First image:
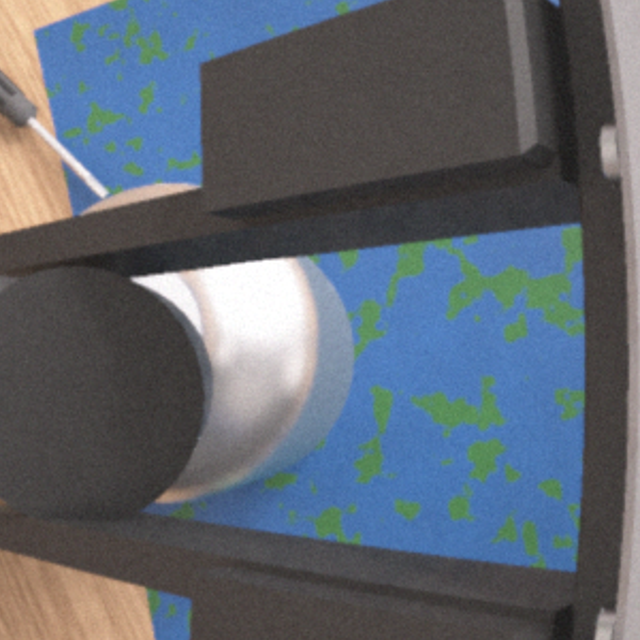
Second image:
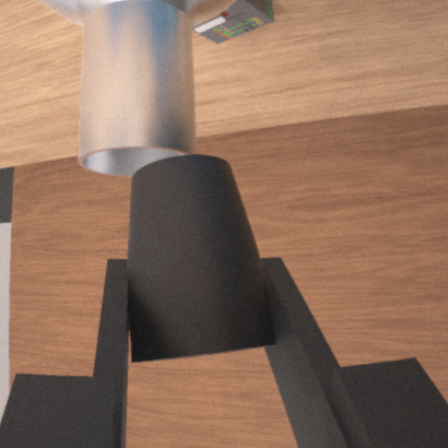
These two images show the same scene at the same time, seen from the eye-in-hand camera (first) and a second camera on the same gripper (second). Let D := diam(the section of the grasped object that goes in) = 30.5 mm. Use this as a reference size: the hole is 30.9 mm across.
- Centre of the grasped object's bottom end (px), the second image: (181, 175)
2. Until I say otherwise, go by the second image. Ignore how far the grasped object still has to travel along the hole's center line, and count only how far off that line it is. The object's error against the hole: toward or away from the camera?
Toward
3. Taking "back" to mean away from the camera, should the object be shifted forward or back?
back
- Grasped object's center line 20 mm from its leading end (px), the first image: (110, 384)
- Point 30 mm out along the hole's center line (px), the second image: (137, 269)
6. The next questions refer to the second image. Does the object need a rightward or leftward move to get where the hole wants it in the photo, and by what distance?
Leftward, 11 mm
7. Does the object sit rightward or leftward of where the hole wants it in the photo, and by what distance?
Rightward, 11 mm
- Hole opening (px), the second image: (137, 163)
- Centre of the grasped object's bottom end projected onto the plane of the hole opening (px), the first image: (149, 376)
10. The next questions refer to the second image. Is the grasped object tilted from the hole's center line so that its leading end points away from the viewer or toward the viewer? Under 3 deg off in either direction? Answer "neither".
Away
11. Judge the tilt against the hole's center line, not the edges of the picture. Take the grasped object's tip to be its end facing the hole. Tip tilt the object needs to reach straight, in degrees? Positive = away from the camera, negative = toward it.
-9°
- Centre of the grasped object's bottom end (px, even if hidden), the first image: (133, 375)
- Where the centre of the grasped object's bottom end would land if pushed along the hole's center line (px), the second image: (180, 143)
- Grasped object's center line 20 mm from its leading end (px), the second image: (192, 255)
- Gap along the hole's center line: 8 mm
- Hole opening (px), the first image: (49, 316)
